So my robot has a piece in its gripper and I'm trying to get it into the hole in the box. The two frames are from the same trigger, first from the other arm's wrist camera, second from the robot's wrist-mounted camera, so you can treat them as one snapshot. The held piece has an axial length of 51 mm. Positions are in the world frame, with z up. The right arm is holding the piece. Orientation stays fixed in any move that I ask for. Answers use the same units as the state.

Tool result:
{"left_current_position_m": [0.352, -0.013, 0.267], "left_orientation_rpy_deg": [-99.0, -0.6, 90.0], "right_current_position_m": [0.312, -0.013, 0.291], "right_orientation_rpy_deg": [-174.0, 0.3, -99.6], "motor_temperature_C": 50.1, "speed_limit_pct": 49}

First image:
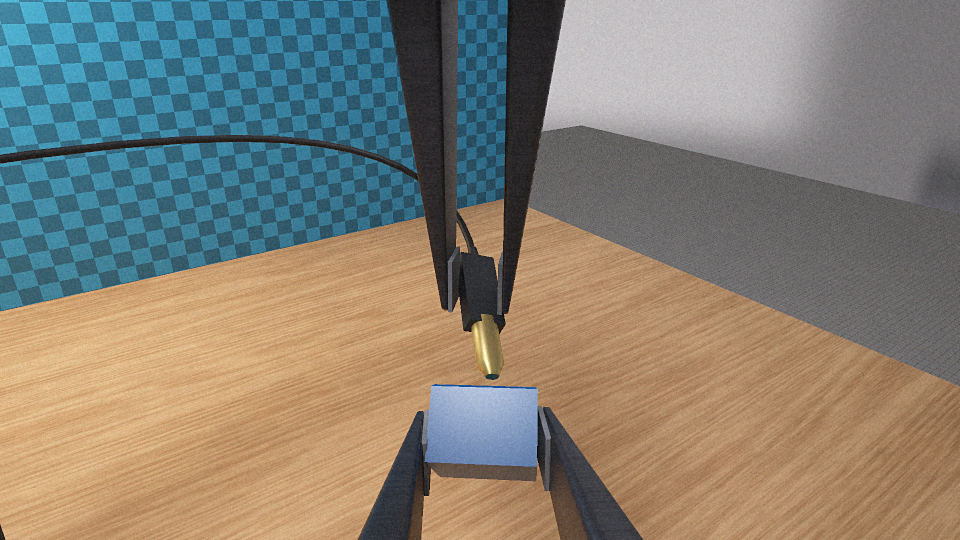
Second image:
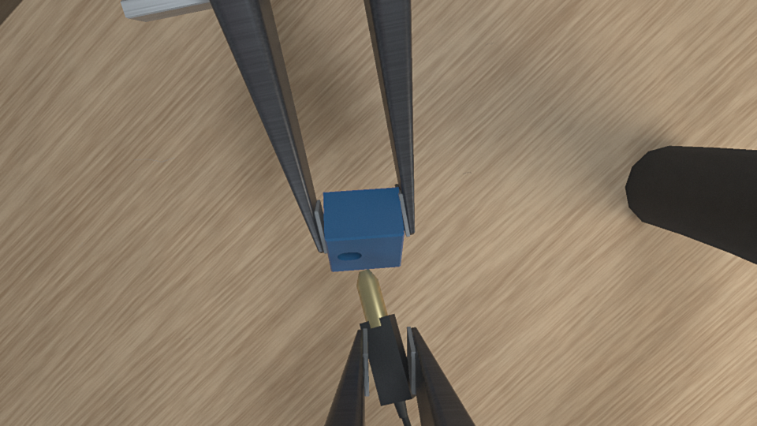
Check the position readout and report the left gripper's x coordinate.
0.352
